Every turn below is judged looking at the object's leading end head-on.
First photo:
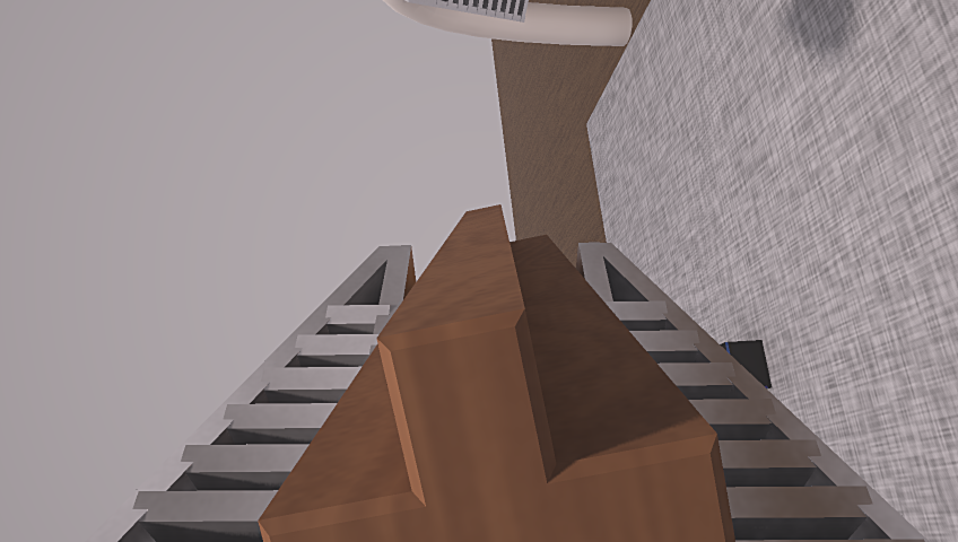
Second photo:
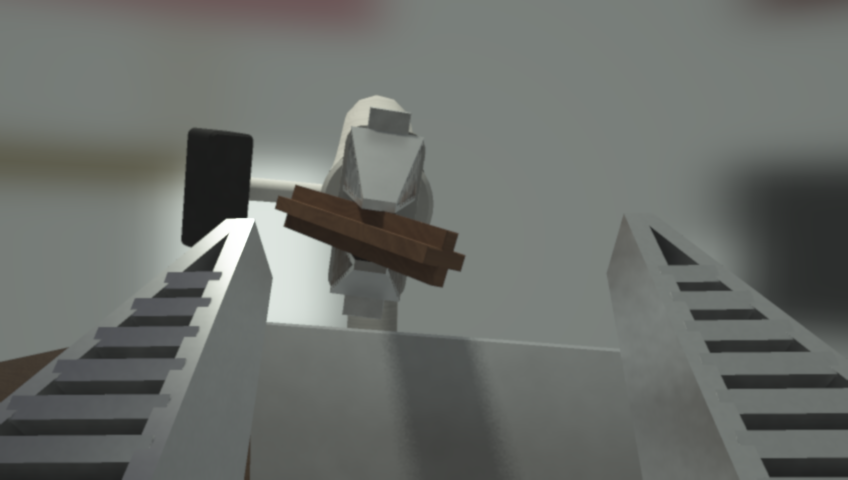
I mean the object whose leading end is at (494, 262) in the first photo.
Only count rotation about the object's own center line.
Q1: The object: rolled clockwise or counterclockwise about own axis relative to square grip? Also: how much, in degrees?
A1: 11 degrees clockwise
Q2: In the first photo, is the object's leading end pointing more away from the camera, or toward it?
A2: away
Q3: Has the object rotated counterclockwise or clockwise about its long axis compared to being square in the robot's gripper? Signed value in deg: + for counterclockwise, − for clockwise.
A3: -11
